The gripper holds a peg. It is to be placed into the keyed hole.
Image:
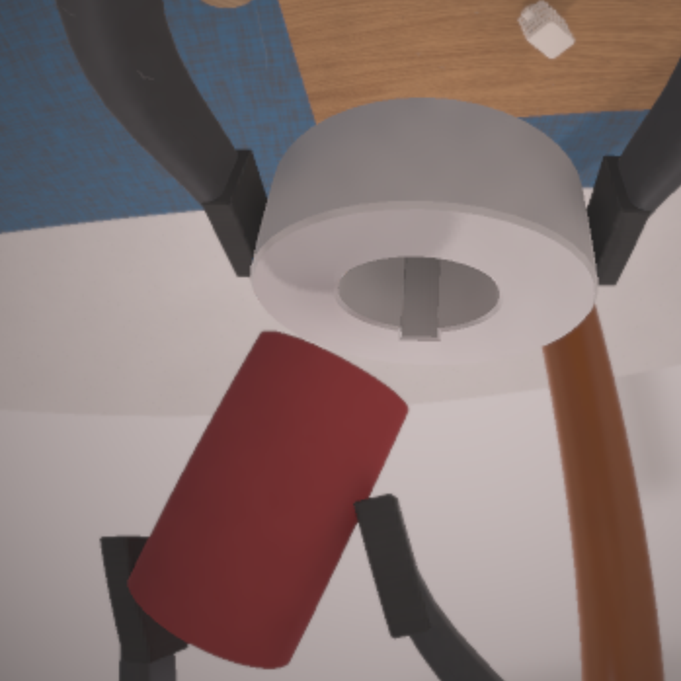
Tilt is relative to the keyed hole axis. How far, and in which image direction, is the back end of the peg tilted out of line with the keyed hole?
21° to the left
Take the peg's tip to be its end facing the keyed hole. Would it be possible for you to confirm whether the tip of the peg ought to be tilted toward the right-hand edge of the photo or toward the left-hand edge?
It ought to be tilted toward the left-hand edge.
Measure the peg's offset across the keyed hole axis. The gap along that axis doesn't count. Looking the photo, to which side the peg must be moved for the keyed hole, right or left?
Right
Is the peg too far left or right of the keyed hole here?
left
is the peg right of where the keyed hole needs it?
no
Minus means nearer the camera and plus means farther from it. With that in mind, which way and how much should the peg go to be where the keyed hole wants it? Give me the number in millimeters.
-4.6 mm
